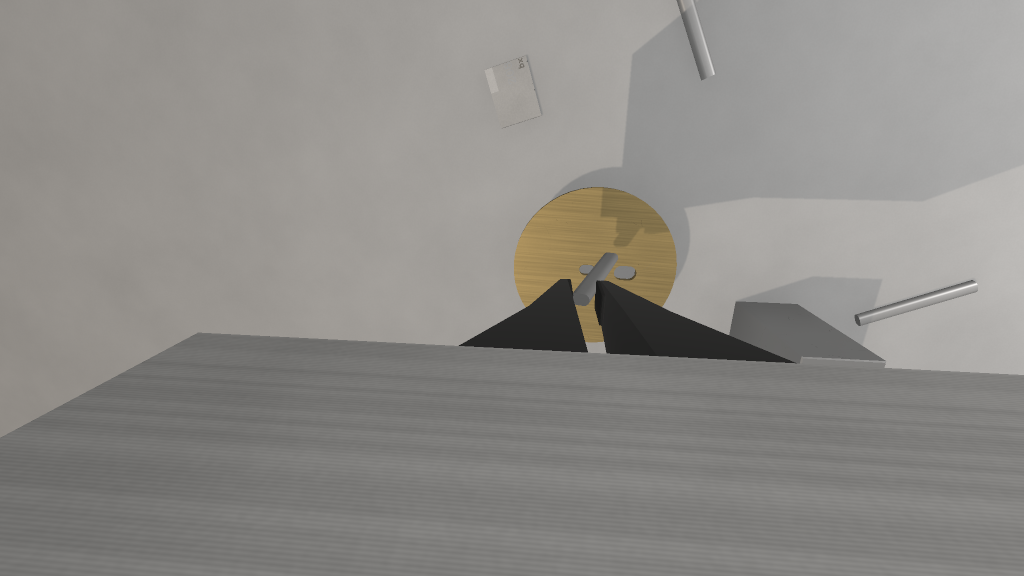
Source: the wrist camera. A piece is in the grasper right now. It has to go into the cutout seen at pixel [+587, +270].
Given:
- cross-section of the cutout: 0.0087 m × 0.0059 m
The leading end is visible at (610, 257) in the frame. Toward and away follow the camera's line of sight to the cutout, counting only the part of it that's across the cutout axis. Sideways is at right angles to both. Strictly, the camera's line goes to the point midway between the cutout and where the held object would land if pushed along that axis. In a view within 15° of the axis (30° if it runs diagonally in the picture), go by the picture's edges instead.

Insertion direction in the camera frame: [0.08, -0.31, 0.95]
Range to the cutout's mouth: 23.8 cm
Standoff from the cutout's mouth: 16 mm
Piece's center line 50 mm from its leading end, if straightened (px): (627, 288)
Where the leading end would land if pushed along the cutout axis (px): (606, 250)

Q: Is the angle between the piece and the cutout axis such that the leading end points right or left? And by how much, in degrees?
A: Right, 17 degrees

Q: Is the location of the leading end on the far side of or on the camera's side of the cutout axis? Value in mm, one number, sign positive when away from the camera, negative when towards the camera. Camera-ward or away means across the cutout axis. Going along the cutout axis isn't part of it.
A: -7
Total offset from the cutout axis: 15 mm
